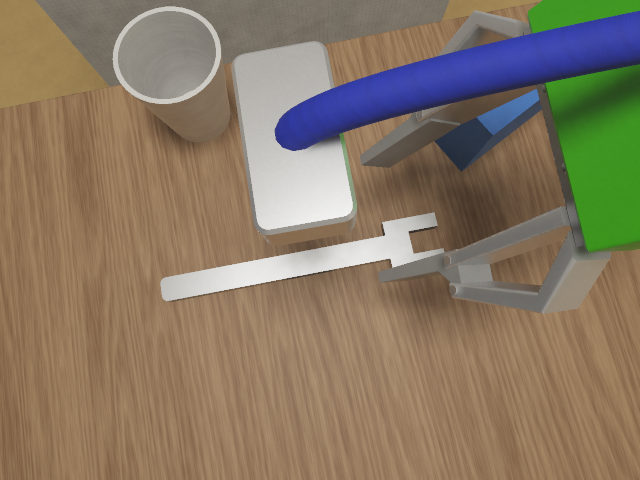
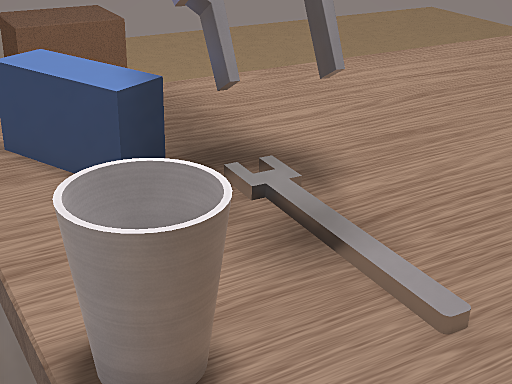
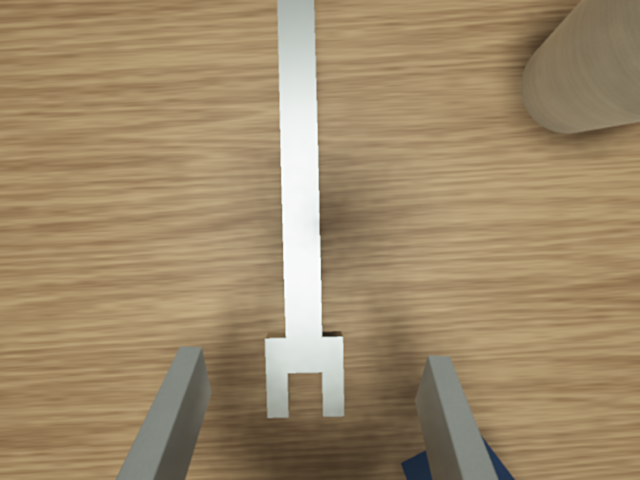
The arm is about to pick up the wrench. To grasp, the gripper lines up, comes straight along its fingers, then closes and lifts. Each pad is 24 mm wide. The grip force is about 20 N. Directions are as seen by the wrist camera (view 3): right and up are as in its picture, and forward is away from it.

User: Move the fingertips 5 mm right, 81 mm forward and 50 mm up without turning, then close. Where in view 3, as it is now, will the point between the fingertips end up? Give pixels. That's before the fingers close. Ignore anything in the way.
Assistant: [324, 229]

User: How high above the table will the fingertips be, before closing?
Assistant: 7 mm

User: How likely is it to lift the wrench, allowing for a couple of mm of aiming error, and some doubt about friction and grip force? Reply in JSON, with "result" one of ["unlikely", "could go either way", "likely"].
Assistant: {"result": "likely"}

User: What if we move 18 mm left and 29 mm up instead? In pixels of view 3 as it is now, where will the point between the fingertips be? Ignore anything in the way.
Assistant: [258, 286]
